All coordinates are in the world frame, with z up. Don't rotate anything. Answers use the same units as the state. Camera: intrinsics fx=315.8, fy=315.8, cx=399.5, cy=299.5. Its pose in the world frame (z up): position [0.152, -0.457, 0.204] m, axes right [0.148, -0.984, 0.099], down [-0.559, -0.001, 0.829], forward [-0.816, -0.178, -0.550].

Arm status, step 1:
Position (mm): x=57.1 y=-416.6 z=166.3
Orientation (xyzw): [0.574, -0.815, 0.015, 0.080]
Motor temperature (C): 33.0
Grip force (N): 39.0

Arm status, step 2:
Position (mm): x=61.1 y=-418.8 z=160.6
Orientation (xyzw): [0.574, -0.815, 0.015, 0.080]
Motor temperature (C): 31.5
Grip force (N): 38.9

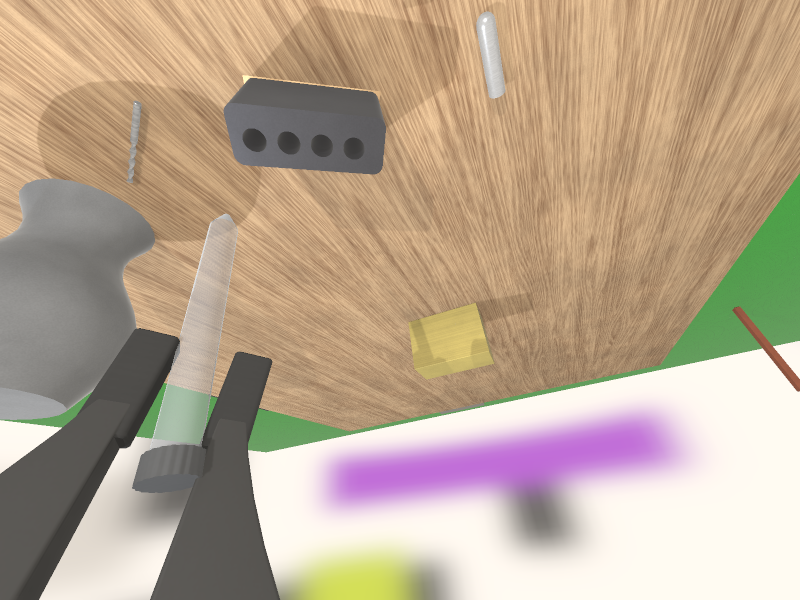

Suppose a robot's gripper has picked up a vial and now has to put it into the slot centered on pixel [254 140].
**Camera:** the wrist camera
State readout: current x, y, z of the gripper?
x=61.1 y=-418.8 z=160.6

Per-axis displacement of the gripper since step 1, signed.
x=4.0 y=-2.2 z=-5.7

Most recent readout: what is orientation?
[0.574, -0.815, 0.015, 0.080]

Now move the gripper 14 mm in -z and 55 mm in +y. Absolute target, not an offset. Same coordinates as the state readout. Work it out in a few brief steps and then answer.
Now at x=61.1 y=-418.8 z=160.6
Move by x=0.0 y=55.0 z=-14.0
x: 61.1 + 0.0 = 61.1
y: -418.8 + 55.0 = -363.8
z: 160.6 - 14.0 = 146.6
=> x=61.1 y=-363.8 z=146.6

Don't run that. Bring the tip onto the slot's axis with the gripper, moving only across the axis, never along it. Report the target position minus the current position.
x=14.6 y=-5.6 z=-2.6
